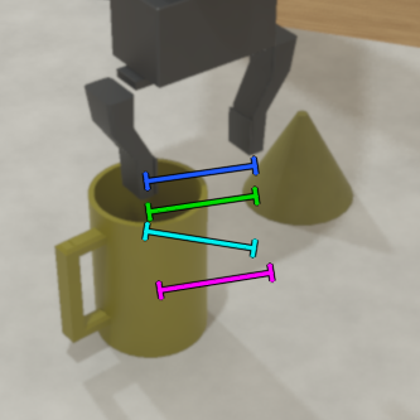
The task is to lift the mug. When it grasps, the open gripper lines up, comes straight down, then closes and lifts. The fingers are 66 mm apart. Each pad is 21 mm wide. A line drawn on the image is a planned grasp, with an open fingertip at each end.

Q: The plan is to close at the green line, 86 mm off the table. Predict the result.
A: It's held firmly, and lifts cleanly.
